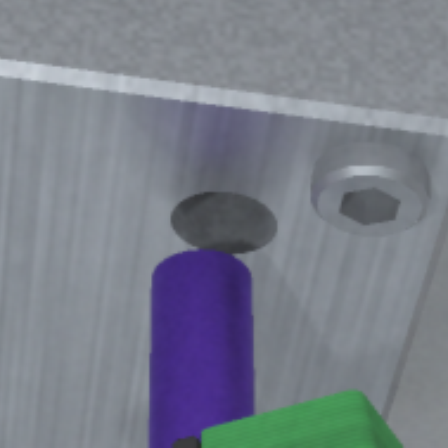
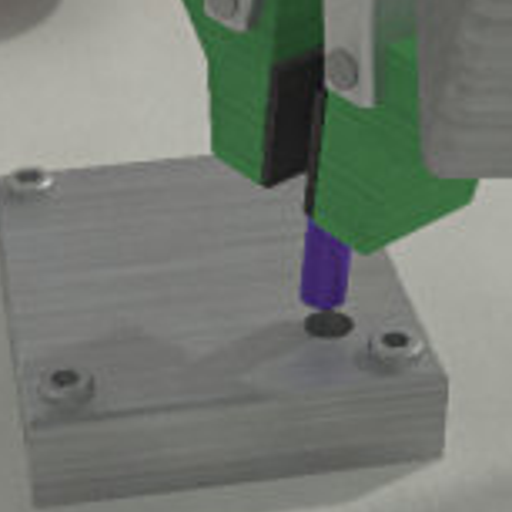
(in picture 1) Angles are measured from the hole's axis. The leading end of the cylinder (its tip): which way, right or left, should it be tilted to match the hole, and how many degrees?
Right, 4.8°

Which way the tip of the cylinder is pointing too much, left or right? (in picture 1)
It points too much to the left.

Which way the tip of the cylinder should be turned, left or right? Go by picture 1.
It should be turned to the right.

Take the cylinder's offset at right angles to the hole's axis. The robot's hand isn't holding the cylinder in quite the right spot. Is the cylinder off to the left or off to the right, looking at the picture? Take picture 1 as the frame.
It's off to the left.

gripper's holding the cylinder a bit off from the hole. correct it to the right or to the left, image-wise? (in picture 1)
to the right

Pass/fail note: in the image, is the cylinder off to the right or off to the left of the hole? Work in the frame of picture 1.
Off to the left

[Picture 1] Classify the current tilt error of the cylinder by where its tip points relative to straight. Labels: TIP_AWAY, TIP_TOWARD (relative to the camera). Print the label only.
TIP_AWAY

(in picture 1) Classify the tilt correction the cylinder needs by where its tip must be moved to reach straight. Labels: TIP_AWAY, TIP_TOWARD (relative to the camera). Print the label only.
TIP_TOWARD
